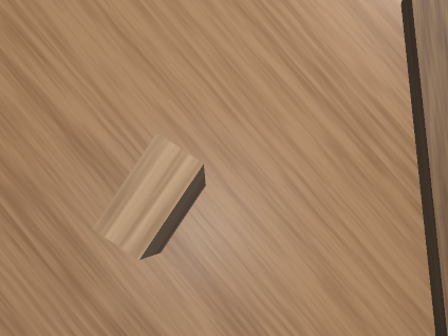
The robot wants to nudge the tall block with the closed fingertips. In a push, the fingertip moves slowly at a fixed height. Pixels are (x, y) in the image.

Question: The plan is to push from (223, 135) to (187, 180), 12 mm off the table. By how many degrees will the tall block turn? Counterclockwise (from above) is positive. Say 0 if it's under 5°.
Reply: 0
